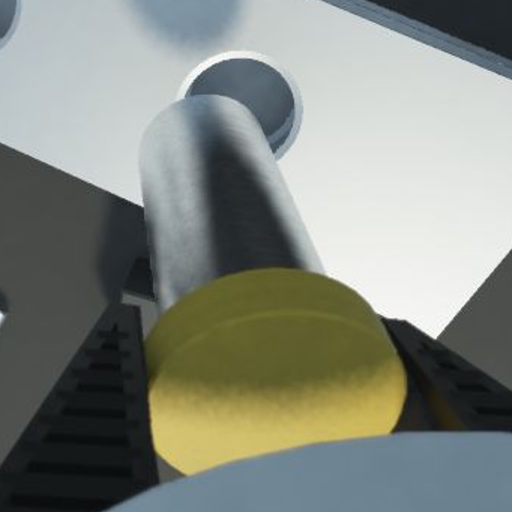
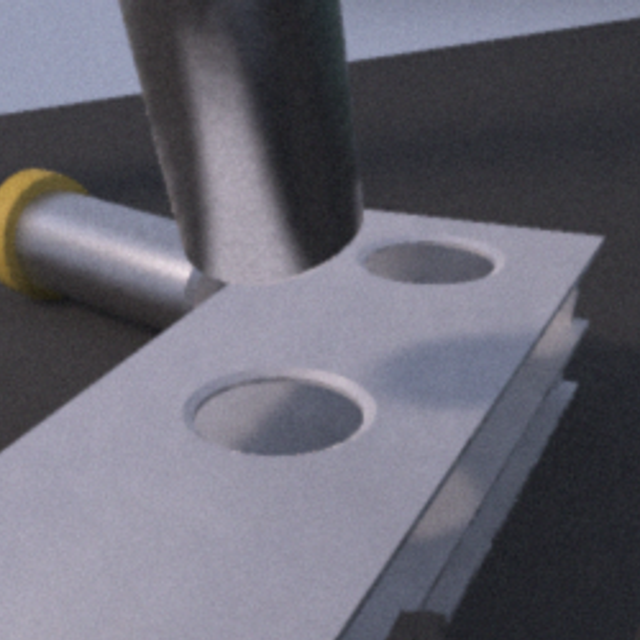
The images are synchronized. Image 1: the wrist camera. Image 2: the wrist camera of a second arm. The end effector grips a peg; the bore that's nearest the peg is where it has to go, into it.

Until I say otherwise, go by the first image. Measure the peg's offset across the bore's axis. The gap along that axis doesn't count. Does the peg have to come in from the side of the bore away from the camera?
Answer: Yes

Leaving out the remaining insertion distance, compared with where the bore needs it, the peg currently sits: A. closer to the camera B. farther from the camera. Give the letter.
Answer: B

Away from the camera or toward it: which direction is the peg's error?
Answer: Away from the camera.

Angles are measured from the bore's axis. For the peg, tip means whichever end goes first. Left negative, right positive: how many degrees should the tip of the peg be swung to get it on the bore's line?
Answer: 16°

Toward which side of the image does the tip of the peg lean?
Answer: Left

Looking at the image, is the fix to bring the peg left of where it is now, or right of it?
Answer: The fix is to bring it right.

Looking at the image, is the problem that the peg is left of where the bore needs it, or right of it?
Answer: It's left of it.

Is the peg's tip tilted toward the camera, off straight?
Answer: Yes.

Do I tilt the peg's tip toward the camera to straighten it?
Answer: No.
